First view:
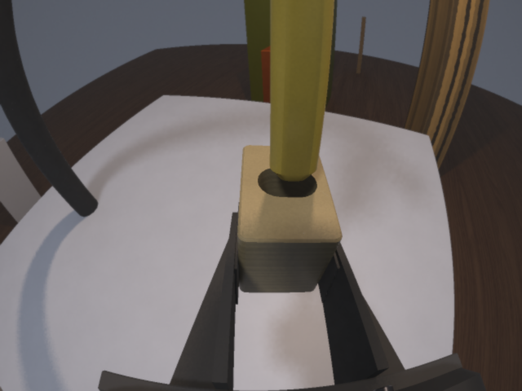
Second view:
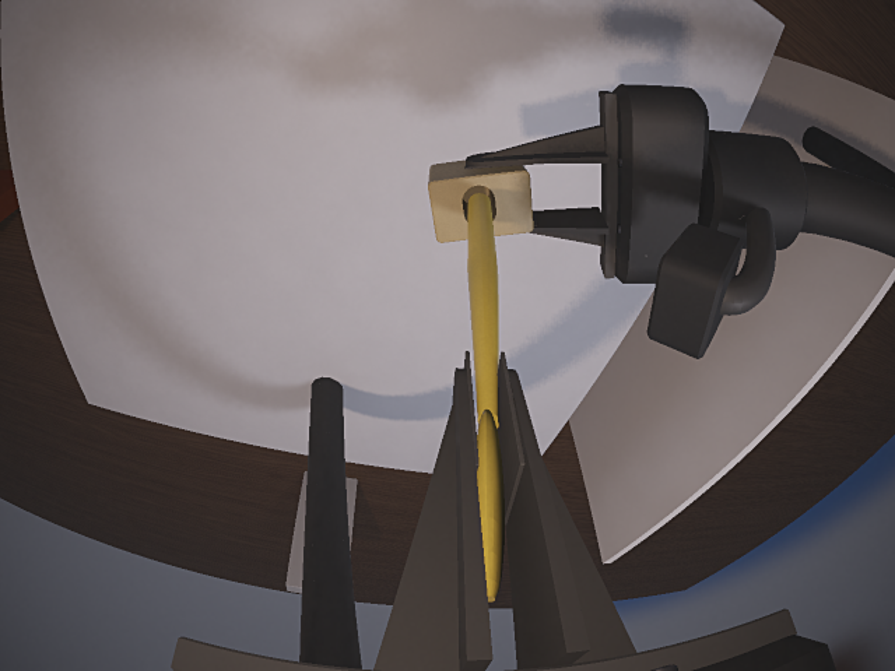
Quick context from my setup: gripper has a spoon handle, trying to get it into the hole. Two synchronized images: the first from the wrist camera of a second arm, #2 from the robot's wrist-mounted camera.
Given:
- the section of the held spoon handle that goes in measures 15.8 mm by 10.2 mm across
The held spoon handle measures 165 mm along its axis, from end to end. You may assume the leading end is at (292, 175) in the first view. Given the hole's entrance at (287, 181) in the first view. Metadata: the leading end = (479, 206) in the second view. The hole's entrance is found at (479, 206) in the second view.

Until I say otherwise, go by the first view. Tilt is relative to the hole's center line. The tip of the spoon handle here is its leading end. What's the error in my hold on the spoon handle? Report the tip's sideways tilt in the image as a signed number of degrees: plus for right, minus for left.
5°

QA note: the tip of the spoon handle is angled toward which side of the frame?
Right

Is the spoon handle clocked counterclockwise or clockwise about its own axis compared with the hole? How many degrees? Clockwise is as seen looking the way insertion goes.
1° clockwise

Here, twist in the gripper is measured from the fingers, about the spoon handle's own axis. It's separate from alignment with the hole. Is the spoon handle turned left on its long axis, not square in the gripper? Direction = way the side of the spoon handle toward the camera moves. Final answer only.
No

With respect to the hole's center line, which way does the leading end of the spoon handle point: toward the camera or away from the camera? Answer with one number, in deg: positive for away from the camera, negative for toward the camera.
-3

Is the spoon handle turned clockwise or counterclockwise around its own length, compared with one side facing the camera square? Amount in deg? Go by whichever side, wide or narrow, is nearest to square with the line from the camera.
8° counterclockwise
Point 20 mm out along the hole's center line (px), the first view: (296, 131)
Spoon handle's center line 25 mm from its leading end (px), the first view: (297, 106)
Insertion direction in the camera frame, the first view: [-0.06, 0.70, 0.71]
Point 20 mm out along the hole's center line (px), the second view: (483, 221)
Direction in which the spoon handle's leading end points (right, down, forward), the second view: [0.04, -0.63, 0.77]
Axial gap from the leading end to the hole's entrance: 2.9 mm
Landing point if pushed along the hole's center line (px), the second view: (479, 204)
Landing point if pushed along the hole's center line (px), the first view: (291, 181)

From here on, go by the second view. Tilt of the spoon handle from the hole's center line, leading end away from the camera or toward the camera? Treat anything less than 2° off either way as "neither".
Toward
